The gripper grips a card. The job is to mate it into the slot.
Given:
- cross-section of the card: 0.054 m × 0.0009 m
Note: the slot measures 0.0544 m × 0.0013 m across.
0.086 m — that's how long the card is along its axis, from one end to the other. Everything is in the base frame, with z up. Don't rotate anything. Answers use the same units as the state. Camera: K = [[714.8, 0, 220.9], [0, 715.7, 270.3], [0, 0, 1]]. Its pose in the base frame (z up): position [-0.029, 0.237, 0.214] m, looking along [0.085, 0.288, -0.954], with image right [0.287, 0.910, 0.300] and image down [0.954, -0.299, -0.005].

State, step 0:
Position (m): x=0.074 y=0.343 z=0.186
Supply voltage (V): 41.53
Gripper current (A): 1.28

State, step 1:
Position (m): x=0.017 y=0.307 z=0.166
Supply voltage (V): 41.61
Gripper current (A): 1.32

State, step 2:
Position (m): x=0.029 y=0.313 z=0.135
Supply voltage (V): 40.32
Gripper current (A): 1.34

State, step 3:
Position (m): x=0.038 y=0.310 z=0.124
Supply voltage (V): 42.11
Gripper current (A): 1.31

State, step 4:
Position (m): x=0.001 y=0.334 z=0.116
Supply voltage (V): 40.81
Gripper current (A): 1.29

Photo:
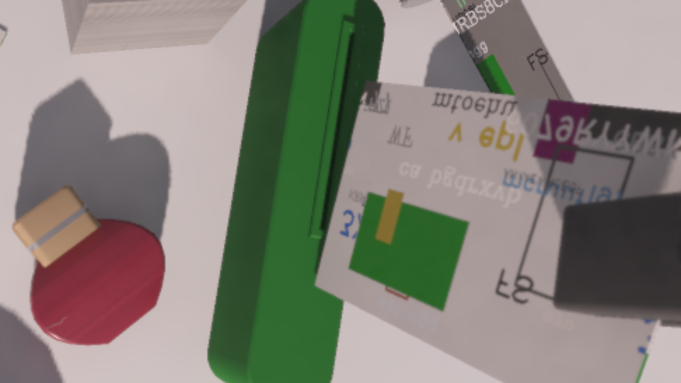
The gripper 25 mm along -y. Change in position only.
x=0.000 y=-0.025 z=0.000

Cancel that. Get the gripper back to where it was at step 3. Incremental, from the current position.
x=0.037 y=-0.024 z=0.008

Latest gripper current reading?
1.29 A

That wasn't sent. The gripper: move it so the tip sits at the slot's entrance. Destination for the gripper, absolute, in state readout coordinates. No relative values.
x=-0.014 y=0.342 z=0.109
